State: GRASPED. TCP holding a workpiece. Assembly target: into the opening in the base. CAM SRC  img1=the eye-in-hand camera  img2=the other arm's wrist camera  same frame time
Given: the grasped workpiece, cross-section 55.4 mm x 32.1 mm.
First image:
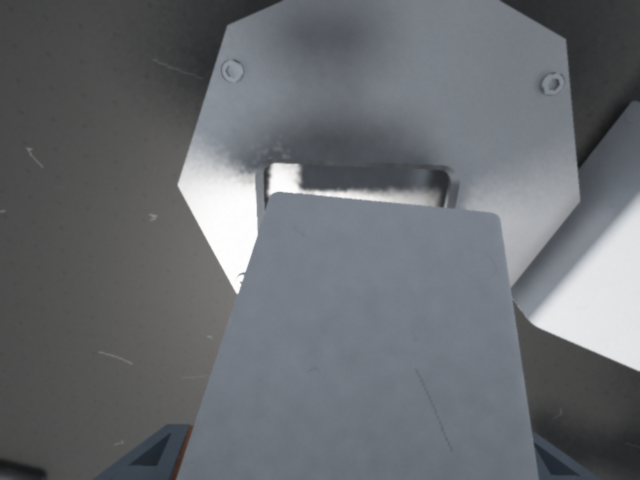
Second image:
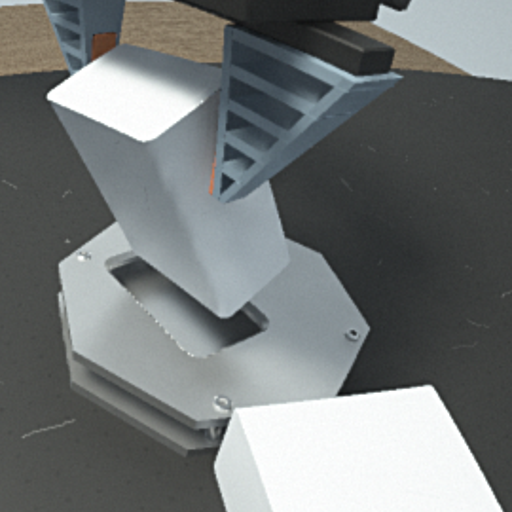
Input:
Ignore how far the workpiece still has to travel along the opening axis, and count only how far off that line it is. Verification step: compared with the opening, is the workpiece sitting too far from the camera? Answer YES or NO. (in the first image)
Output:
NO
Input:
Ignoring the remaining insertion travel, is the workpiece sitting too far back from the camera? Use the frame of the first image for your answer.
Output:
No.
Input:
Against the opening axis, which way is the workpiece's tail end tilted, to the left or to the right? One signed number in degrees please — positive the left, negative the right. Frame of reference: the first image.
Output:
+14
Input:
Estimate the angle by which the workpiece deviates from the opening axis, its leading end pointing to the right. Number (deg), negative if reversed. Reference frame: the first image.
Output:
+14
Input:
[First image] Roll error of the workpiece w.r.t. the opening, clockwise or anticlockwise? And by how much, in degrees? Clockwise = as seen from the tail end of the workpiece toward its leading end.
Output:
1° anticlockwise
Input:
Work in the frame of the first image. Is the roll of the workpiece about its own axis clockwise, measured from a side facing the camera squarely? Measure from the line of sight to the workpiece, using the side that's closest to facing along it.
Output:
yes
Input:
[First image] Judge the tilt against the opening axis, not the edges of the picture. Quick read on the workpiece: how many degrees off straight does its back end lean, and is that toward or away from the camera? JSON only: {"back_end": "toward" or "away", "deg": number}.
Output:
{"back_end": "away", "deg": 24}
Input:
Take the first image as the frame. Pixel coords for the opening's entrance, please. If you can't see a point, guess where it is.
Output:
[354, 221]
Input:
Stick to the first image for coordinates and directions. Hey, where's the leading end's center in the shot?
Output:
[376, 241]
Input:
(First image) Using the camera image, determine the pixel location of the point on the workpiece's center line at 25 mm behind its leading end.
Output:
[367, 327]
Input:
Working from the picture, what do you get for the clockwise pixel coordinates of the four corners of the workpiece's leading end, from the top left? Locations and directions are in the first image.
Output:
[268, 189], [504, 213], [466, 285], [281, 262]
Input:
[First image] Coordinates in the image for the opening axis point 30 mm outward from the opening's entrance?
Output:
[362, 270]
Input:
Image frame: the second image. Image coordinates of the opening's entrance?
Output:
[184, 291]
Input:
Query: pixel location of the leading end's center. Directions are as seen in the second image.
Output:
[207, 253]
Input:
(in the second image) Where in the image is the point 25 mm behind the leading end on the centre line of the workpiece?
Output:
[185, 202]
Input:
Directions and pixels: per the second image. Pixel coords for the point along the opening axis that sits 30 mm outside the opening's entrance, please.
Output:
[197, 225]
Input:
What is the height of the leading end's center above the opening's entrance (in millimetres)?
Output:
19.8
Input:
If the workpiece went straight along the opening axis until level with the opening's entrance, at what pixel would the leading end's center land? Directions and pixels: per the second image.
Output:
[198, 296]
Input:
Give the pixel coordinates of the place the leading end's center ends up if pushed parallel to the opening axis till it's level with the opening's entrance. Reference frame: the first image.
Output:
[368, 213]
